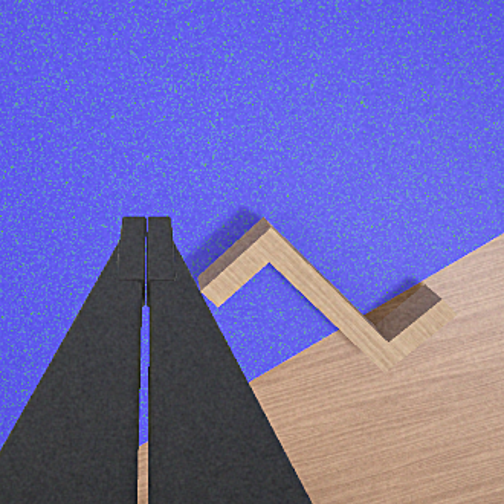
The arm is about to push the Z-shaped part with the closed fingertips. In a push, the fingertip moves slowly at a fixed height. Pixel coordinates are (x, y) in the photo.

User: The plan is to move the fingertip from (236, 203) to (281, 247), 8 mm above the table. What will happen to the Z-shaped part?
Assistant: It slides along with almost no turn.
